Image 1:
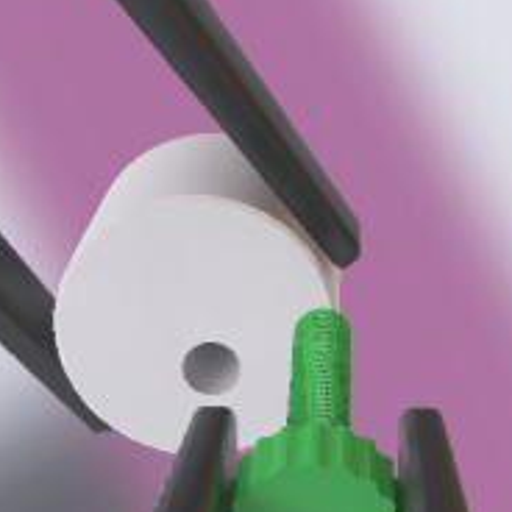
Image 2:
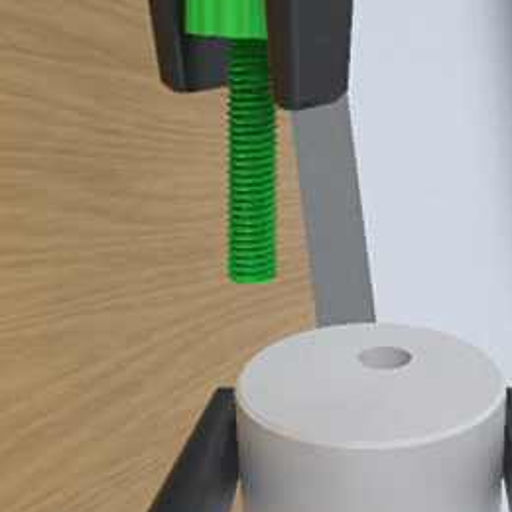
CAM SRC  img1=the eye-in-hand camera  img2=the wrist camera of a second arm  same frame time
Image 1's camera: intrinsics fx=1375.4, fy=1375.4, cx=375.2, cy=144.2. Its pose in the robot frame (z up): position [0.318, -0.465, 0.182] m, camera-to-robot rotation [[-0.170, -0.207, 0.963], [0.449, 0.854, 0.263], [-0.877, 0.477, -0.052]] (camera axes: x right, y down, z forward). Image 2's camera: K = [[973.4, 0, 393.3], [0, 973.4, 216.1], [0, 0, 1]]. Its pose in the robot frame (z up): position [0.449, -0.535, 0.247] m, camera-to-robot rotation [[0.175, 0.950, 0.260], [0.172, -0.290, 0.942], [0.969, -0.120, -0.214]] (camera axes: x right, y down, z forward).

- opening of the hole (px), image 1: (211, 369)
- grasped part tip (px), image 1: (322, 332)
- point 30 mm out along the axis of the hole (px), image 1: (187, 473)
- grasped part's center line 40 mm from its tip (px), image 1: (315, 508)
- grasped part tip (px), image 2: (252, 277)
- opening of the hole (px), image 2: (384, 357)
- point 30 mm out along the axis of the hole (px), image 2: (383, 177)
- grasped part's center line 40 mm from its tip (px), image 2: (252, 18)
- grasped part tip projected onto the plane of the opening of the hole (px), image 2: (255, 356)
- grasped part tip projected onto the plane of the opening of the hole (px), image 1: (325, 293)
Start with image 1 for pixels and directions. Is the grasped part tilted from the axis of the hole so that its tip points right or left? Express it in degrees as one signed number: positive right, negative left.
-1
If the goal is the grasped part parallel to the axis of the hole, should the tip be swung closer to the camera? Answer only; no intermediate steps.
no
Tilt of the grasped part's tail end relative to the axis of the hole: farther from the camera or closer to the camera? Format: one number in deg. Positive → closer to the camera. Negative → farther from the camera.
-4
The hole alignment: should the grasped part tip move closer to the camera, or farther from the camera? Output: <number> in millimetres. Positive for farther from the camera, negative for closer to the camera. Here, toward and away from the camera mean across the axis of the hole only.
+14.6
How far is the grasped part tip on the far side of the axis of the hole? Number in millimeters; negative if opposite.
-14.6
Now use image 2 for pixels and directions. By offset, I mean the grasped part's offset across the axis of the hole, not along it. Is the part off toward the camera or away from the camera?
away from the camera
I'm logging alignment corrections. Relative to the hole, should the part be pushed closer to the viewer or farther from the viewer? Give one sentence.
It should be pushed closer to the viewer.
